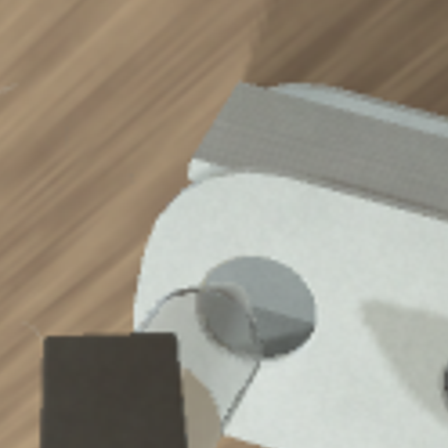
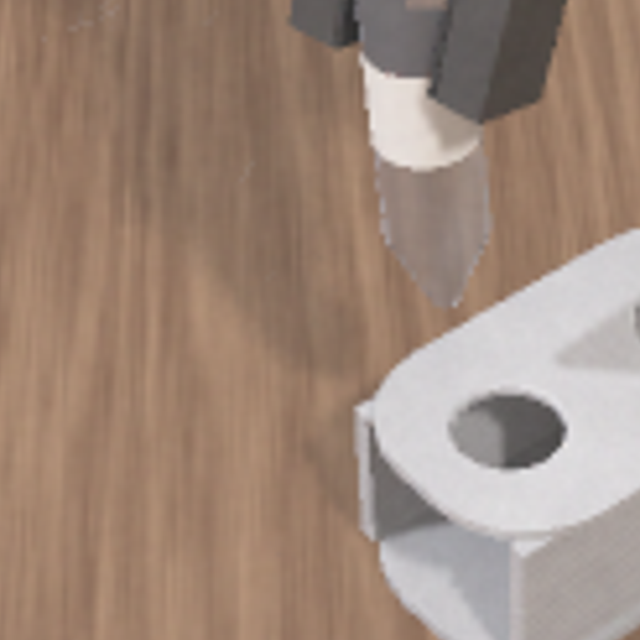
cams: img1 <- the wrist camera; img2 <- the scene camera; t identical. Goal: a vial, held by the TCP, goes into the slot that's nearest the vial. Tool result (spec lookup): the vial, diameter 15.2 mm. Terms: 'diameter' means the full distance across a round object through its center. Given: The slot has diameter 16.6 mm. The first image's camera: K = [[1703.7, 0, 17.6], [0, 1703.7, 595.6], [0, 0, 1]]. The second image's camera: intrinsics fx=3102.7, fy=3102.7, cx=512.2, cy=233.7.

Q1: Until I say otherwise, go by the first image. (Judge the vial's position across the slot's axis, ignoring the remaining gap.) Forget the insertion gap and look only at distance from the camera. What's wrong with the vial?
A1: Too close to the camera.
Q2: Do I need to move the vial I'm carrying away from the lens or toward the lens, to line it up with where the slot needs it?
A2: I need to move it away from the lens.
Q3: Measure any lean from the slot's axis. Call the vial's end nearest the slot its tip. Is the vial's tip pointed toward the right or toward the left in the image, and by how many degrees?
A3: Toward the right, 3°
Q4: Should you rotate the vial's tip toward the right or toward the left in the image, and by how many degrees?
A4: Toward the left, 3°
